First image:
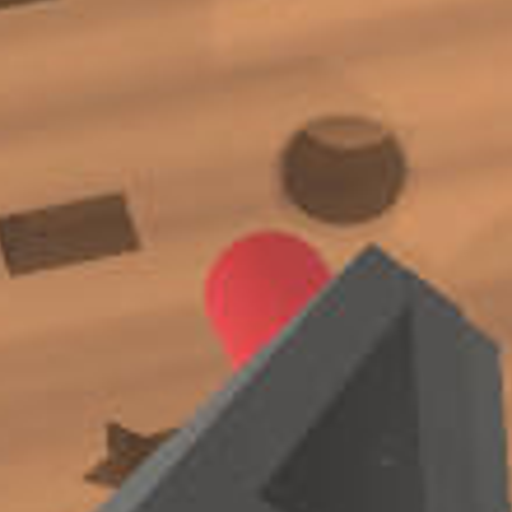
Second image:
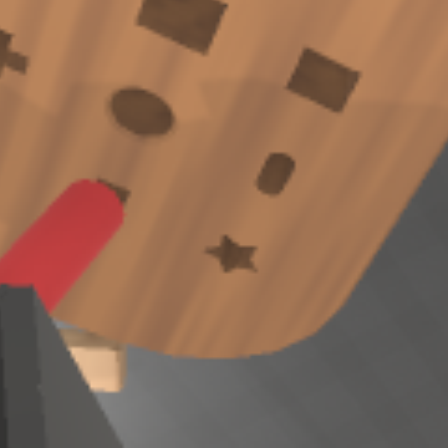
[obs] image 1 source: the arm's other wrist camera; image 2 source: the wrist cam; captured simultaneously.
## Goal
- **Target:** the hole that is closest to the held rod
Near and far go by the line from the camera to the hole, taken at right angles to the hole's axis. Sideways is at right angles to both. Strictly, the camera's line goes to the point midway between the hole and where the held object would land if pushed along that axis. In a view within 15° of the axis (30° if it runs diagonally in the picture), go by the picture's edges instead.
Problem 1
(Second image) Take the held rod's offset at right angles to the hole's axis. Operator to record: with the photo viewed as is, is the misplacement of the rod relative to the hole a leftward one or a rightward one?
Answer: Leftward
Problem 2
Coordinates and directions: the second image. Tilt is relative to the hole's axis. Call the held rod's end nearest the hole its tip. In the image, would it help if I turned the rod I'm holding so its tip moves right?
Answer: No
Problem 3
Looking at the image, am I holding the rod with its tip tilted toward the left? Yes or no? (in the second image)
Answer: No
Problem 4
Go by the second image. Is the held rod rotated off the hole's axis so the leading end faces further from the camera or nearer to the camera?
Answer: further
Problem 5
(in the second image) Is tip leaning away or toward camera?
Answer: away
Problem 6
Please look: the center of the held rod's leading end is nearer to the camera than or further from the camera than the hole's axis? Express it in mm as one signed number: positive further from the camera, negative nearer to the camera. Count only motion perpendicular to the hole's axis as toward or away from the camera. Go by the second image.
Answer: 3
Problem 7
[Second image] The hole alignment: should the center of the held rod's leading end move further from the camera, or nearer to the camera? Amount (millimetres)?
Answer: 3 mm nearer
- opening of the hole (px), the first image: (343, 177)
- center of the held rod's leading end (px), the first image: (267, 292)
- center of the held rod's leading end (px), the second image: (93, 208)
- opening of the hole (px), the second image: (140, 116)
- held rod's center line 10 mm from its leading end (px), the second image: (49, 258)
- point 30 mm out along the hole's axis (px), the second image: (48, 366)
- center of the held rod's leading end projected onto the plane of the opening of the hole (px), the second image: (122, 131)
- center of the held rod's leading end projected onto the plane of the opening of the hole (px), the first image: (279, 170)
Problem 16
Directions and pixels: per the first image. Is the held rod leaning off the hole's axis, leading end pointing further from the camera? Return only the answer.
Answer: yes
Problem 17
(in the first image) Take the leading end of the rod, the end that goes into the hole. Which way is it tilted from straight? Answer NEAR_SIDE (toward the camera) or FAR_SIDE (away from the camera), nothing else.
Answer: FAR_SIDE
